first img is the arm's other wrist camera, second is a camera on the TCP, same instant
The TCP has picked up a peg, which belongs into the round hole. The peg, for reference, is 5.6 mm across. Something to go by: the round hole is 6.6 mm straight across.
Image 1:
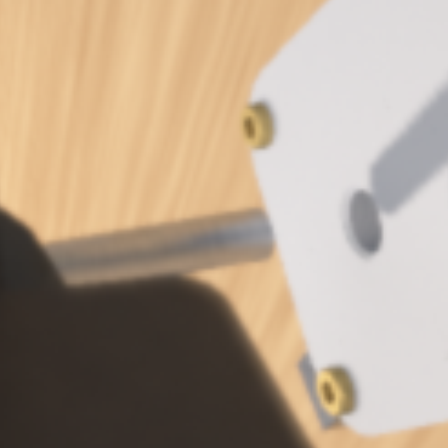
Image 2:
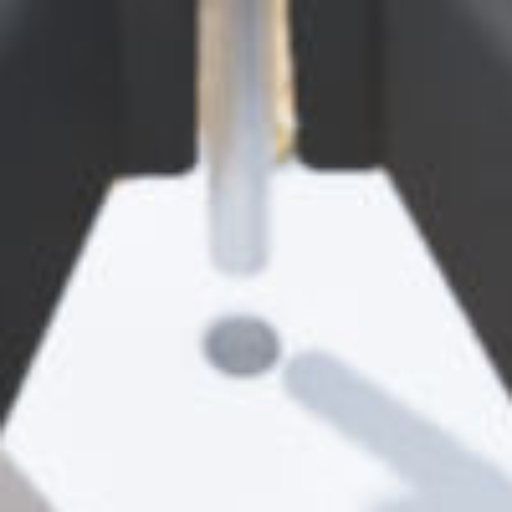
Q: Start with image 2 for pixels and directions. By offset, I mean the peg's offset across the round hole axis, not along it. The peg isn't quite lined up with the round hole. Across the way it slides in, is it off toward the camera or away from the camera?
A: away

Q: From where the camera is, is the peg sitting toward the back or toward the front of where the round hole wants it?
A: back
